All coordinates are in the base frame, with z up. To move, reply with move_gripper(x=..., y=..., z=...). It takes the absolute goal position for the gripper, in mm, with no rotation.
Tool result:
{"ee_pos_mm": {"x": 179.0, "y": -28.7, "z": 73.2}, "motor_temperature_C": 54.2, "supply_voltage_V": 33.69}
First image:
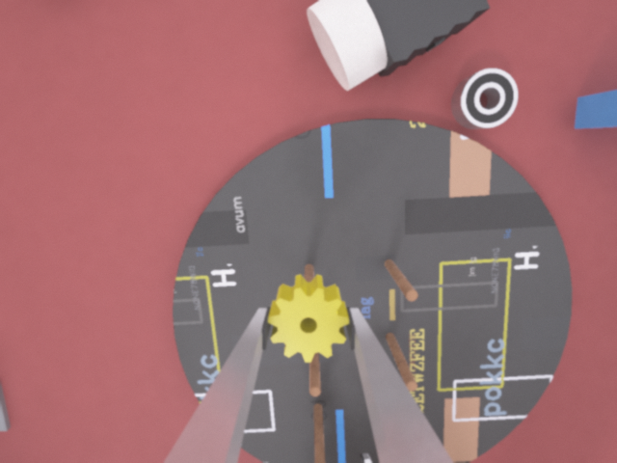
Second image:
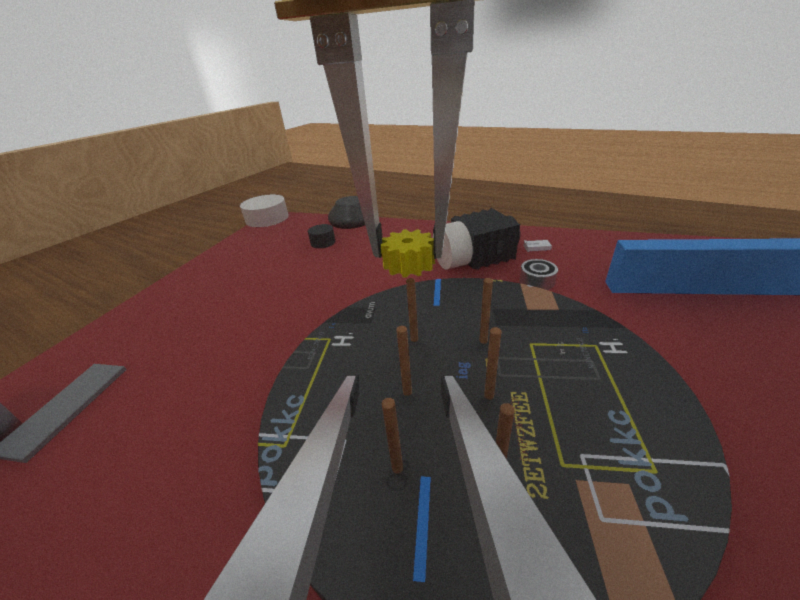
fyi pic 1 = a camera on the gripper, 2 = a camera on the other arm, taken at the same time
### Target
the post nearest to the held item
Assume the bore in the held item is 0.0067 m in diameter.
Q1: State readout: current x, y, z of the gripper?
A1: {"x": 179.0, "y": -28.7, "z": 73.2}
